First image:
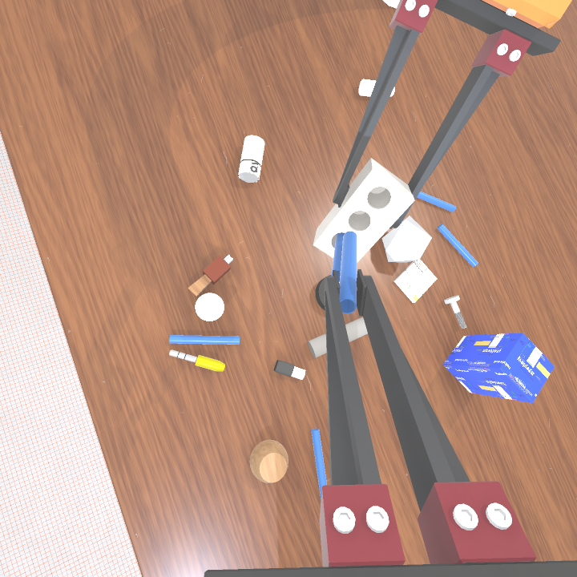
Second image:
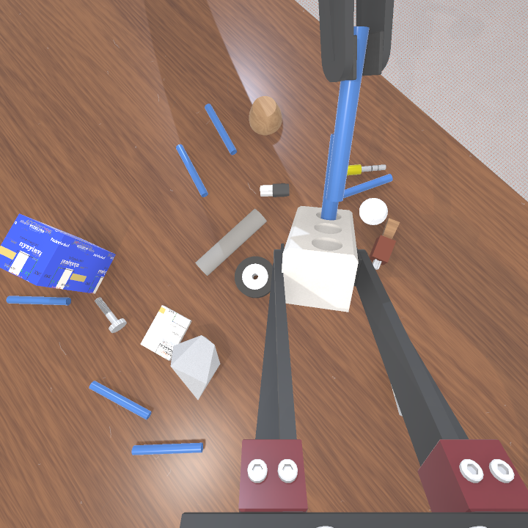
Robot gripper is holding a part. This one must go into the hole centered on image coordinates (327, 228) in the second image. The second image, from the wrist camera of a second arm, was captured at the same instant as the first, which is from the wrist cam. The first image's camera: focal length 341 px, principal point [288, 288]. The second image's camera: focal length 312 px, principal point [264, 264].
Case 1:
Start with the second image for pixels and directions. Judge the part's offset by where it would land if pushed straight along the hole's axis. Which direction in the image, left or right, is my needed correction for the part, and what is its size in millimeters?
Left, 1.4 mm
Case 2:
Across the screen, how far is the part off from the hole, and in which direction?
1.4 mm to the right
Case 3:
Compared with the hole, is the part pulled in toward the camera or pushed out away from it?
Pushed out
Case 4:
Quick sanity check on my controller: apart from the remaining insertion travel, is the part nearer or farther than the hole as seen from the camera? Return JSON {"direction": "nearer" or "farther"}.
{"direction": "farther"}
